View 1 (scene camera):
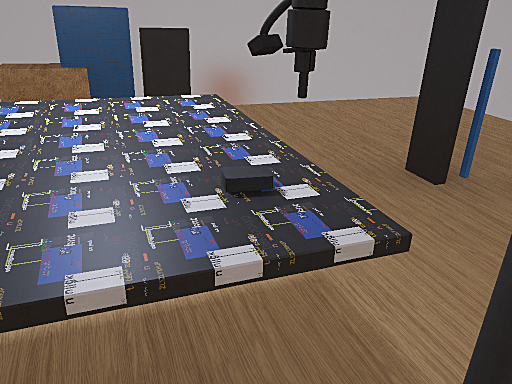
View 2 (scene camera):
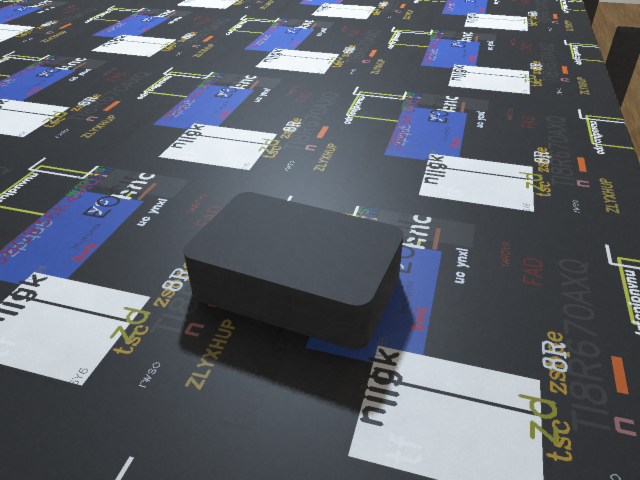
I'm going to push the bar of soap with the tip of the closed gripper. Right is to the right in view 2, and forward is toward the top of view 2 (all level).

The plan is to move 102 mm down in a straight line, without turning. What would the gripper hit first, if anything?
Nothing
